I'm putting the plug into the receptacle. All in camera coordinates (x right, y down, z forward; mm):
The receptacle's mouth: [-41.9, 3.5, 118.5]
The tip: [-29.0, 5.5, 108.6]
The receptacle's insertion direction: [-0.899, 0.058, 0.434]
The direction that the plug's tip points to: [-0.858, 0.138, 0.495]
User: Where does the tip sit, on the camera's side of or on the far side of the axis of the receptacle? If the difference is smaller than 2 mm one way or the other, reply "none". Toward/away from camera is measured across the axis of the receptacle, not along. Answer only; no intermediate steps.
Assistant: camera's side
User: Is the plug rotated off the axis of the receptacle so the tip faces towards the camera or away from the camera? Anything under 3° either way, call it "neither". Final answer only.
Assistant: away
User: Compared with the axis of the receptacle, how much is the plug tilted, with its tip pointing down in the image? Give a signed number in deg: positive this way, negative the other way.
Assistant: 5
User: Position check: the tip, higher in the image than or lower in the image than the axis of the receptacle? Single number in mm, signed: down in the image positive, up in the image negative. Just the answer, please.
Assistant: 2.9
